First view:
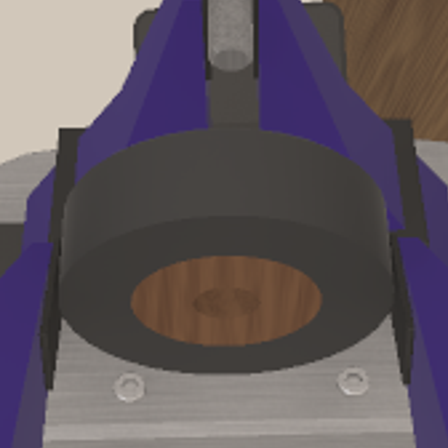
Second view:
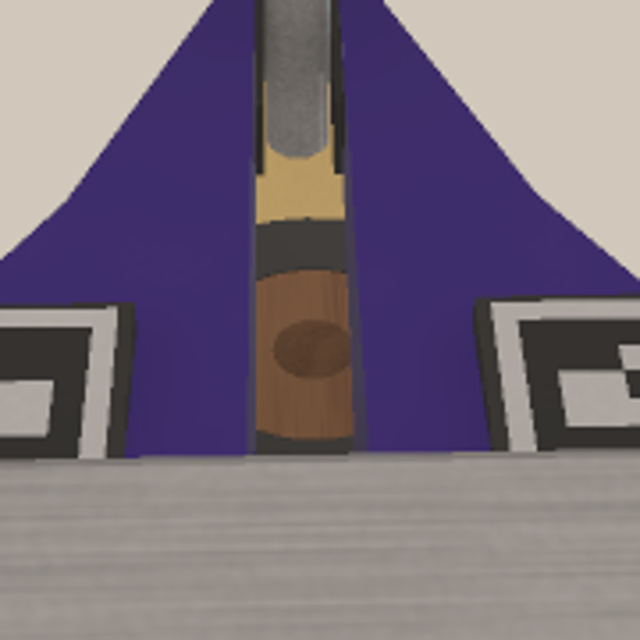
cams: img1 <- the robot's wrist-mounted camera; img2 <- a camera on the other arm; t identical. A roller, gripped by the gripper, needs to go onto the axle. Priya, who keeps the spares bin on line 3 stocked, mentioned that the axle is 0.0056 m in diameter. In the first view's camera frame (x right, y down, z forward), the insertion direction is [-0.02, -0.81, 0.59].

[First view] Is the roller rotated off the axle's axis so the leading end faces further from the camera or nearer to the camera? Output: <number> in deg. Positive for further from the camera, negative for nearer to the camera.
2
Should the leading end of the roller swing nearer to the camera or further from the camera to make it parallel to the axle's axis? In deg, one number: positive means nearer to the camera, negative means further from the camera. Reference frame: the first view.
2
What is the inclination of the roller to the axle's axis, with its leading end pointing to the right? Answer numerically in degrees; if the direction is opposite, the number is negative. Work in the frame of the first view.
0
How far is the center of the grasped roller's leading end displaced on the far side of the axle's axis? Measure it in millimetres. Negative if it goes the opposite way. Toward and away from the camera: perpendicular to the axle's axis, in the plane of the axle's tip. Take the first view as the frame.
5.7
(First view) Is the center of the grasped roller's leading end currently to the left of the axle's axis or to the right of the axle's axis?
left
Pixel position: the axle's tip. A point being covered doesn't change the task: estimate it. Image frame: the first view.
(231, 60)
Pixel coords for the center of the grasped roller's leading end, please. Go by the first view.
(225, 216)
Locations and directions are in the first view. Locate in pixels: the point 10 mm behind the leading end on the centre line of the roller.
(226, 291)
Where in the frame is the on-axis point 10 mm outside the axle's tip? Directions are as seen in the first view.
(232, 128)
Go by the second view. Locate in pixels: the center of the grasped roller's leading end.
(313, 348)
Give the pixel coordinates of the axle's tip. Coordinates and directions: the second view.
(298, 143)
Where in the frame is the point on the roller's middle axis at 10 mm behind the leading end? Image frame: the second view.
(314, 429)
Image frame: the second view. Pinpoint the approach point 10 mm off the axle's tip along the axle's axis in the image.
(299, 233)
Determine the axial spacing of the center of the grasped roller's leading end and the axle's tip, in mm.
18.6
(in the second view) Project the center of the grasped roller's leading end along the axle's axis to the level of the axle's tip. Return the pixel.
(312, 183)
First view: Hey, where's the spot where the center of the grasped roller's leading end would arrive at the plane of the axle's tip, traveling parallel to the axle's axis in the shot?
(222, 87)
